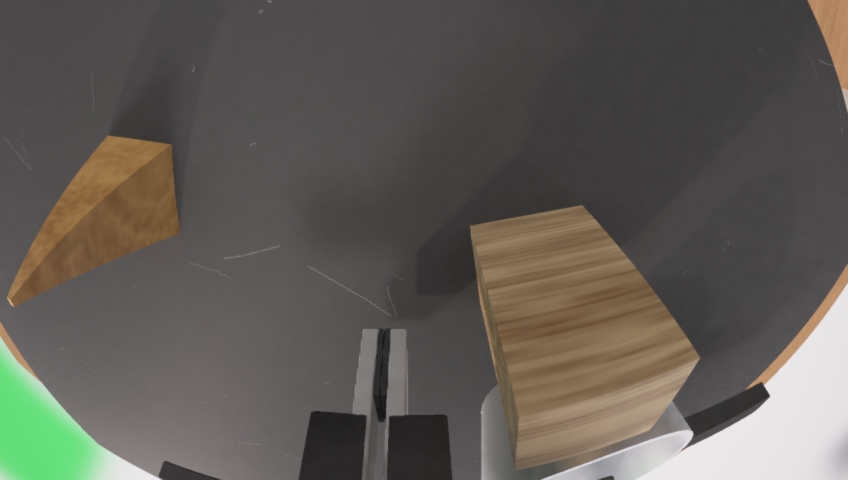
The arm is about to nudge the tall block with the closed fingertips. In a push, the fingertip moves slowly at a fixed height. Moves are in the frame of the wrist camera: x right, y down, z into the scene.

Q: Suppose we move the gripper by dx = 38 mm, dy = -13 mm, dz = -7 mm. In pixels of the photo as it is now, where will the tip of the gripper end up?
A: (500, 312)

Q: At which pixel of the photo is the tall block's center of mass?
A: (560, 324)

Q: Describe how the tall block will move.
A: It slides, and turns counterclockwise by about 15° (seen from above).
